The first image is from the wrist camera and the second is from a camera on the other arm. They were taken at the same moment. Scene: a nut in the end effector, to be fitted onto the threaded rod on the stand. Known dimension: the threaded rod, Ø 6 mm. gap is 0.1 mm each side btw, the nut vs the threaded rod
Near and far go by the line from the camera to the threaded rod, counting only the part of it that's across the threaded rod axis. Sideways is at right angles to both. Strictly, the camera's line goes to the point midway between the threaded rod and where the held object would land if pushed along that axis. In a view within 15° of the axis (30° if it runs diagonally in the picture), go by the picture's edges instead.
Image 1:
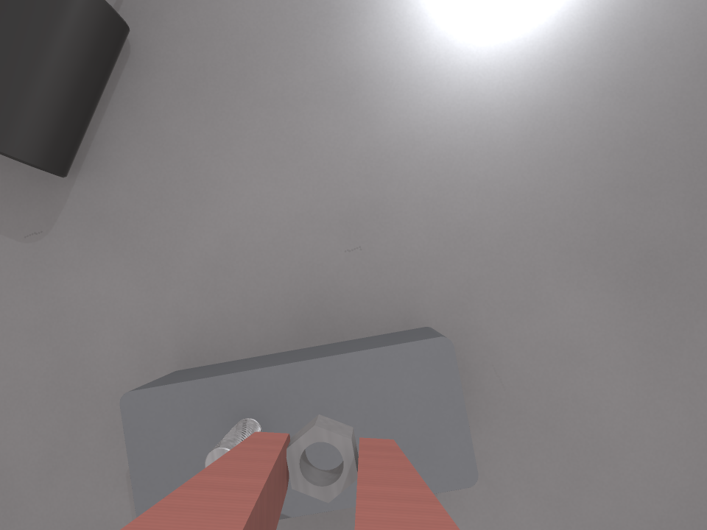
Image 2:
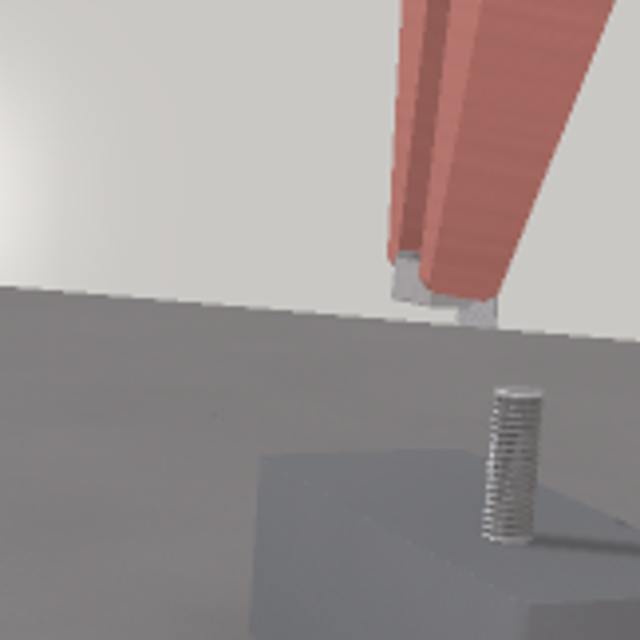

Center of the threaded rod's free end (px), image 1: [221, 465]
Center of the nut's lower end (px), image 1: [325, 449]
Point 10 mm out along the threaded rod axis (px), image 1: [198, 492]
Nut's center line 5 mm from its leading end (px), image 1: [321, 463]
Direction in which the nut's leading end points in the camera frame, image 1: [0.05, 0.01, 1.00]
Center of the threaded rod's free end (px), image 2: [519, 389]
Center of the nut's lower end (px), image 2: [431, 300]
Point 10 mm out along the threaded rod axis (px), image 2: [527, 302]
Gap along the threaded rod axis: 7.1 mm
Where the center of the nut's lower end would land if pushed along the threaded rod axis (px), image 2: [427, 359]
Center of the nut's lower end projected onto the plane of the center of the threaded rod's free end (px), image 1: [329, 434]
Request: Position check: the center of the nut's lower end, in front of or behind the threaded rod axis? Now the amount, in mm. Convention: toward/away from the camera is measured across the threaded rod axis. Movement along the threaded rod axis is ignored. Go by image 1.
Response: In front, 13.7 mm
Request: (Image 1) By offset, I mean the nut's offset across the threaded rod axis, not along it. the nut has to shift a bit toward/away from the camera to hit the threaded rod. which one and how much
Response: away, 13.7 mm
